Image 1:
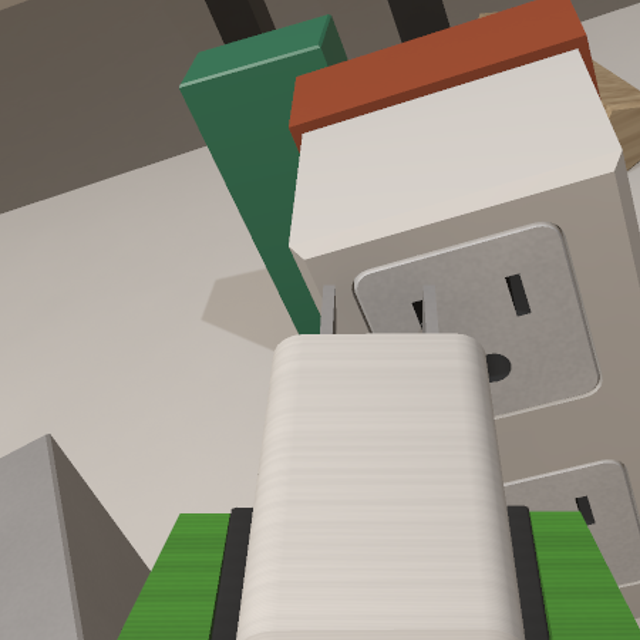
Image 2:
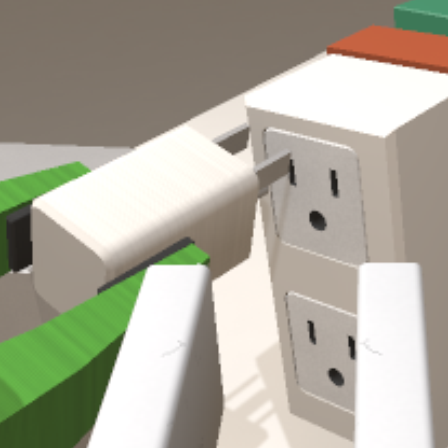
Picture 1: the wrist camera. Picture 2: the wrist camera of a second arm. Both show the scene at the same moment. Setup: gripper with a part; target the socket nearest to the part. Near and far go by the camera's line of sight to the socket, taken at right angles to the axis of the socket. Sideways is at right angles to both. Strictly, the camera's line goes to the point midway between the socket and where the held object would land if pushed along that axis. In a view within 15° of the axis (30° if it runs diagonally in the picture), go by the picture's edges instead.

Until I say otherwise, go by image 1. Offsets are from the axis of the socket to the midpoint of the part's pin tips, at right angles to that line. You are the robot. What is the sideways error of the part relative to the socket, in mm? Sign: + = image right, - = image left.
-13.7 mm

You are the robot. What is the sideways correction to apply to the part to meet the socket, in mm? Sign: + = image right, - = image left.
+13.7 mm

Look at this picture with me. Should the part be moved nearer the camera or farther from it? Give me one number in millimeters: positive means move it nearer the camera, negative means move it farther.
-3.3 mm

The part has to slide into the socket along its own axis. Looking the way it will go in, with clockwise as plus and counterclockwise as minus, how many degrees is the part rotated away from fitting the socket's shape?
+18°

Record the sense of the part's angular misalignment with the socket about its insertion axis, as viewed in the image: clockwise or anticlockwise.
clockwise

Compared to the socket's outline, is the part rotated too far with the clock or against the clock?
with
